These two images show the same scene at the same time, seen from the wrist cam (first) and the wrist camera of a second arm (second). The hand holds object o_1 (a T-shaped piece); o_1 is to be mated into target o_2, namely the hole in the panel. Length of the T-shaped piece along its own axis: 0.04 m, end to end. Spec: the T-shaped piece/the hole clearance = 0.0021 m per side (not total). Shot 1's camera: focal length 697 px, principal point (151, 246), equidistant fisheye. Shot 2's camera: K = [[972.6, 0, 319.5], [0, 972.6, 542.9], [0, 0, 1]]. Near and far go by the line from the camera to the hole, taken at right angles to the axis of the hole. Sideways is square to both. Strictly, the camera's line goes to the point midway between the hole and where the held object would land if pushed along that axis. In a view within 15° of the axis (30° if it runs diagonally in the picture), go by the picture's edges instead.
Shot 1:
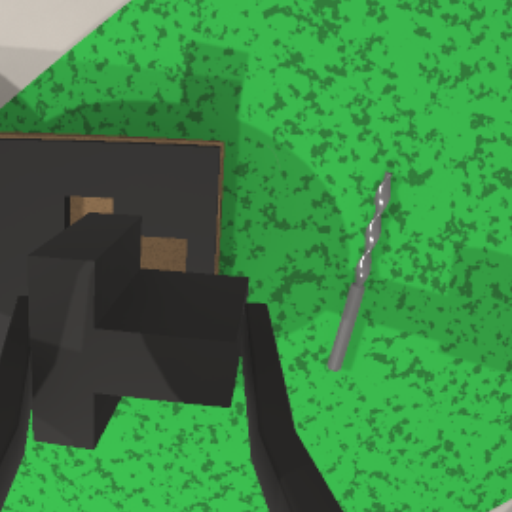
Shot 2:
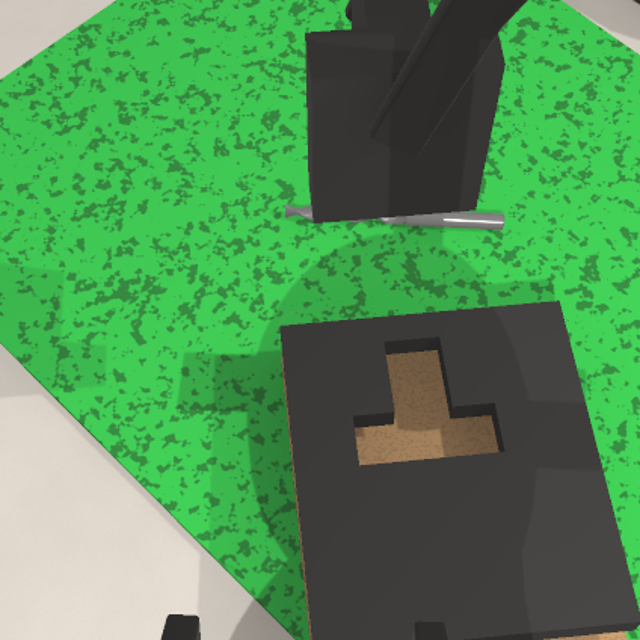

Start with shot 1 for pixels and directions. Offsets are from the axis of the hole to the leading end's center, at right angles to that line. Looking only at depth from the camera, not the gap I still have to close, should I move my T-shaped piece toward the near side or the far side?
Toward the far side.
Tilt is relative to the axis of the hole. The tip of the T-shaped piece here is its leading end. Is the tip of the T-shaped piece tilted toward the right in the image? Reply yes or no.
yes
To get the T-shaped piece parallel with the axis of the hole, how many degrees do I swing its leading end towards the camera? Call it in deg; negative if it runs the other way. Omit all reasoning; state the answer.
-1
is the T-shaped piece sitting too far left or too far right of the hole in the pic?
too far right
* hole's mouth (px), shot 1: (124, 259)
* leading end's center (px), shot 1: (166, 296)
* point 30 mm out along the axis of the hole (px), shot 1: (106, 285)
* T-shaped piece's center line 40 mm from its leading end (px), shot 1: (128, 364)
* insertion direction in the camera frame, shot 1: [0.15, -0.24, 0.96]
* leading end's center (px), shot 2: (384, 154)
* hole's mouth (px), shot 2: (421, 397)
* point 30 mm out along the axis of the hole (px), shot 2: (431, 333)
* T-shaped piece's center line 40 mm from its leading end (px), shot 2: (396, 3)
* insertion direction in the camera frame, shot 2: [0.01, 0.42, 0.91]
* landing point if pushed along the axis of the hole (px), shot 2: (373, 337)
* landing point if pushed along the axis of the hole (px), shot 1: (193, 231)
